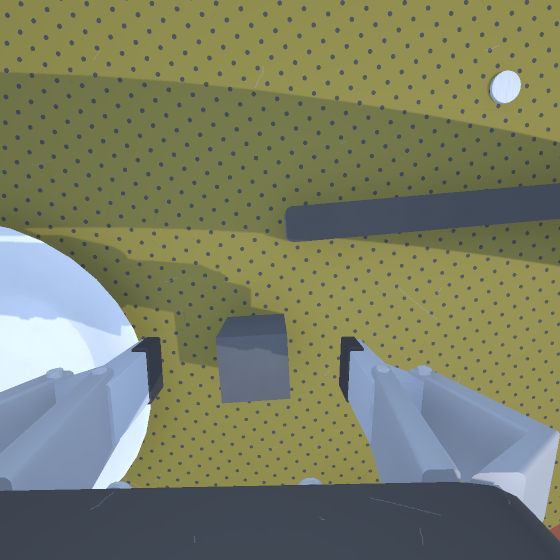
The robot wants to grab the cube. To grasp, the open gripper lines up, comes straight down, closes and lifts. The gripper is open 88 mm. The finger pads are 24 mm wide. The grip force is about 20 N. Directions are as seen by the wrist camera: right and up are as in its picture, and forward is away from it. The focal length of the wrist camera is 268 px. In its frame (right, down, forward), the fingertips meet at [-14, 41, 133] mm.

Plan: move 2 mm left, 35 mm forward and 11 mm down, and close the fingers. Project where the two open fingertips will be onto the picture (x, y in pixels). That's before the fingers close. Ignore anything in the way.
[184, 362] and [324, 361]

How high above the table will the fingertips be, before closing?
32 mm

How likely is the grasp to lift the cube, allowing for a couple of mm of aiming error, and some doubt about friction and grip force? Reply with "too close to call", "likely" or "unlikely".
likely

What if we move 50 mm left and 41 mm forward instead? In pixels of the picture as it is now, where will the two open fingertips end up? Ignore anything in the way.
[112, 342] and [249, 342]

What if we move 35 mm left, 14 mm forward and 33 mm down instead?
[110, 414] and [271, 413]

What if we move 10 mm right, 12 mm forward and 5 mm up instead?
[191, 346] and [353, 346]

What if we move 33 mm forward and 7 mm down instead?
[185, 357] and [328, 356]

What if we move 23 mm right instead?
[208, 362] and [385, 361]

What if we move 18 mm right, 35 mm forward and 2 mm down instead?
[215, 347] and [355, 347]

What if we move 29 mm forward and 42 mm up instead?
[183, 278] and [329, 278]
